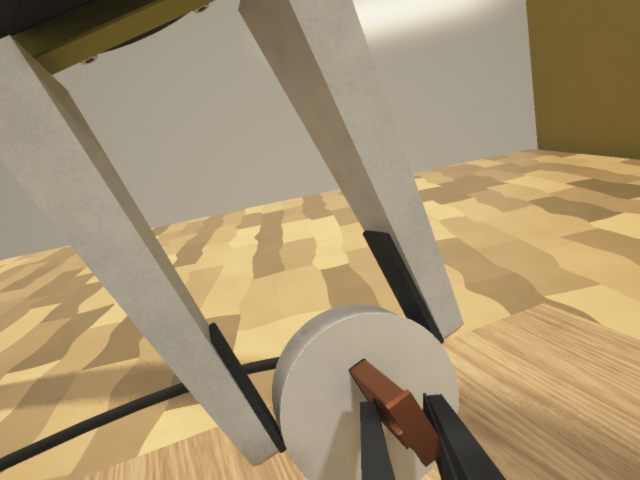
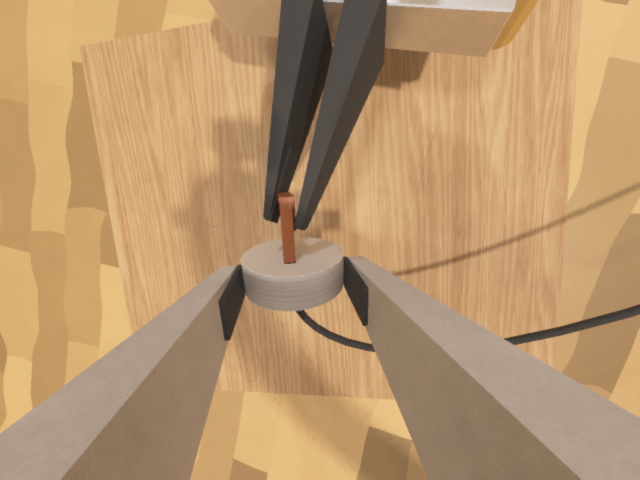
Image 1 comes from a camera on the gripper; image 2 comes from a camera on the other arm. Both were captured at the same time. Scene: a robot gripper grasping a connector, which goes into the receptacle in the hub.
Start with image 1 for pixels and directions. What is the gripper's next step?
It's lined up and straight, so push it straight in.
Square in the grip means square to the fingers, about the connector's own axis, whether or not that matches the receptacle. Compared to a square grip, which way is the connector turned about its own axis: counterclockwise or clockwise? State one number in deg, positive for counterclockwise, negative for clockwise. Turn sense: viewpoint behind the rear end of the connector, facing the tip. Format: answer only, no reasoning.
28
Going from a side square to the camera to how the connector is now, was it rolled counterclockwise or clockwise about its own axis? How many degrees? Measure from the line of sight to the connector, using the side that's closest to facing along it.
13° clockwise
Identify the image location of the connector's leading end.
[370, 384]
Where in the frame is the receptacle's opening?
[369, 384]
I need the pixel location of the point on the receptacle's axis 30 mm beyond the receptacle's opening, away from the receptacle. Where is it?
[420, 432]
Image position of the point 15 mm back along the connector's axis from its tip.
[392, 405]
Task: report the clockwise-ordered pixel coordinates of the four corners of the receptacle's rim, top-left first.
[347, 369], [364, 357], [391, 399], [374, 411]
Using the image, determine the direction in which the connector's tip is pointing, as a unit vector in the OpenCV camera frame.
[-0.23, -0.02, 0.97]
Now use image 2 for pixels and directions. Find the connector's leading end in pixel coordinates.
[289, 257]
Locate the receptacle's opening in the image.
[289, 257]
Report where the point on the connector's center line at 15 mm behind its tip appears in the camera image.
[286, 226]
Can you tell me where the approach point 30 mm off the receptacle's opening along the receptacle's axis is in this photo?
[284, 192]
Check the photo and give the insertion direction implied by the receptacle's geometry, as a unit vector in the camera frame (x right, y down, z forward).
[0.02, 0.94, 0.33]
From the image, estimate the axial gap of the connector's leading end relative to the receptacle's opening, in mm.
0.2
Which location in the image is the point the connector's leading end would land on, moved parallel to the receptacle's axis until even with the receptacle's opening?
[289, 257]
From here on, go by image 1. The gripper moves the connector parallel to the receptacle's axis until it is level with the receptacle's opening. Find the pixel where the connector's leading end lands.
[369, 384]
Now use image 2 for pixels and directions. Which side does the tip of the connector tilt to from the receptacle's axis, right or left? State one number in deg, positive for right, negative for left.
0
